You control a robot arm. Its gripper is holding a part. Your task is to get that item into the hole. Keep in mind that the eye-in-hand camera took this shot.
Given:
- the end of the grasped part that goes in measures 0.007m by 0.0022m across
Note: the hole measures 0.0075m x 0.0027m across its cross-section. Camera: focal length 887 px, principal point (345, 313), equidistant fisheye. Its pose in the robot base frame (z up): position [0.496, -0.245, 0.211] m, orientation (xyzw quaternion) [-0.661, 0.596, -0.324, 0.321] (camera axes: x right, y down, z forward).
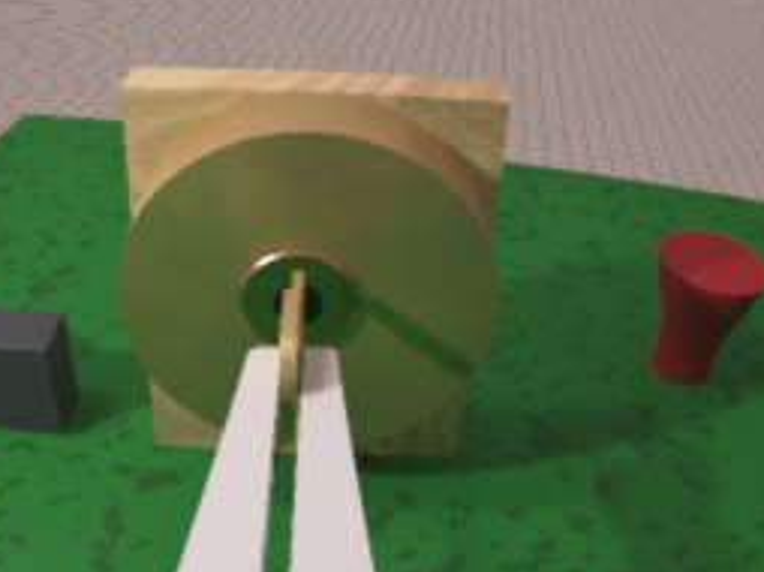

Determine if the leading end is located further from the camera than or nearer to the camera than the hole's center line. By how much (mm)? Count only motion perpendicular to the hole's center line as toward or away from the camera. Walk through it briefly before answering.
Leading end at (299, 276), hole at (298, 304)
Gap along the axis ≈ 5.4 mm
Pushed straight in, it lands at (300, 264)
Its miss has a component of 40.0 px nearer to the camera
Scale that way ≈ 3.29 px/mm
Offset = 40.0 / 3.29 = 12.2 mm
So: nearer, 12.2 mm

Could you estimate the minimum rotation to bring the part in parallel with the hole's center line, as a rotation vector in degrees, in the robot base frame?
[0, 0, 0]

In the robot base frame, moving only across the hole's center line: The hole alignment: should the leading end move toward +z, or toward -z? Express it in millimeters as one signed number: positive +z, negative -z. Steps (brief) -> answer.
Move to the right ≈ 0.3 mm, along [0.08, -1.00, -0.05]
Move further from the camera ≈ 12.2 mm, along [0.00, 0.05, -1.00]
z: 0.3 × -0.05 + 12.2 × -1.0 = -12.2 mm
So: -12.2

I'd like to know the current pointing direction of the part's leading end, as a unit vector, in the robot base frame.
[1.00, 0.08, 0.00]

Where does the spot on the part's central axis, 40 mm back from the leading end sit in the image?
(290, 382)

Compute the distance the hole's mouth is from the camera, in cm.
22.7 cm

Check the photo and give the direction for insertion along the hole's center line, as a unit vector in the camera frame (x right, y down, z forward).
[0.00, -0.59, 0.81]

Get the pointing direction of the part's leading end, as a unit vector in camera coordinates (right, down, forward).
[0.00, -0.59, 0.81]

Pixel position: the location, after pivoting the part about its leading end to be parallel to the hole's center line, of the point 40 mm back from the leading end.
(290, 382)
